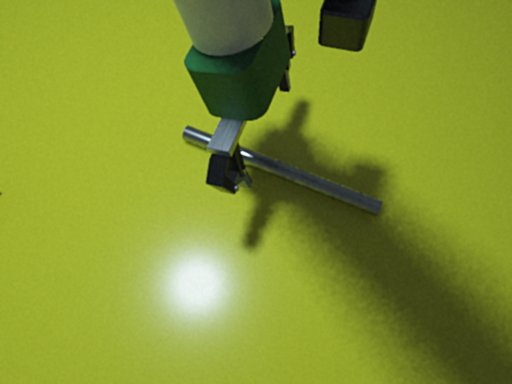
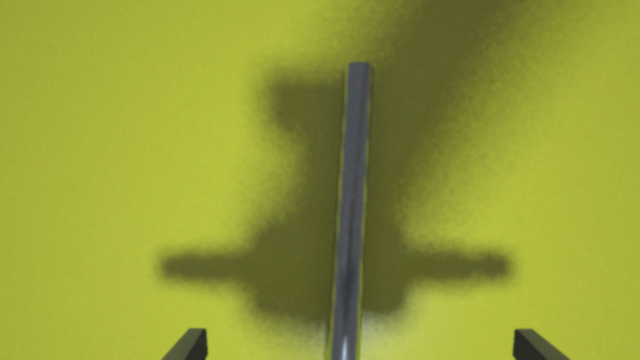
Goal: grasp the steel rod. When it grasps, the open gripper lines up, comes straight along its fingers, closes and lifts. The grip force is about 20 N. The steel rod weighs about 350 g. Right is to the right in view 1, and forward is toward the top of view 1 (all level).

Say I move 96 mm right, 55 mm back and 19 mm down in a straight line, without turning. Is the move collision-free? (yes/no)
yes
